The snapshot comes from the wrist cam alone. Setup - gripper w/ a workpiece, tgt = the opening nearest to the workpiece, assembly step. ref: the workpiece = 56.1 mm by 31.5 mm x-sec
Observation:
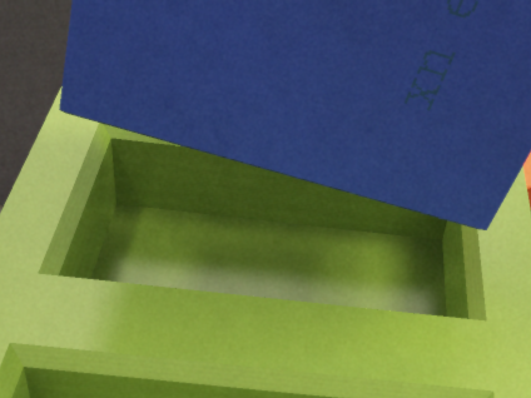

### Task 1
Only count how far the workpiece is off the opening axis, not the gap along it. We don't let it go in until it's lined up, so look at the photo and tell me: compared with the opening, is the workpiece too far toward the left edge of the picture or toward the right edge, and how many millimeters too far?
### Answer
Toward the right edge, 1 mm
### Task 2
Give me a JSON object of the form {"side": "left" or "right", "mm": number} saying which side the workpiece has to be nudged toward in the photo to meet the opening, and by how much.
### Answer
{"side": "left", "mm": 1}
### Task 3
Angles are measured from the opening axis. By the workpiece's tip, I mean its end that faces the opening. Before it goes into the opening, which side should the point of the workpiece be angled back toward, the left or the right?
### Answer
It should be angled back toward the right.
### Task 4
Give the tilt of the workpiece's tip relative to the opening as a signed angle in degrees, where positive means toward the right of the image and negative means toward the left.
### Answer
-11°
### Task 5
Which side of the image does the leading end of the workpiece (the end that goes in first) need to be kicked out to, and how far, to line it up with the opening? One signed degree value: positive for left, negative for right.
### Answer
-11°
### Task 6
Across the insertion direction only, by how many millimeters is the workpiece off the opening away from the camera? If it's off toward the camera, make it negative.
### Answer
+2 mm
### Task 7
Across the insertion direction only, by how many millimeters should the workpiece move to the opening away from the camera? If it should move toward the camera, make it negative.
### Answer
-2 mm
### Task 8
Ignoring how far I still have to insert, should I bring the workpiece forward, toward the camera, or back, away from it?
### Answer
I should bring it forward.
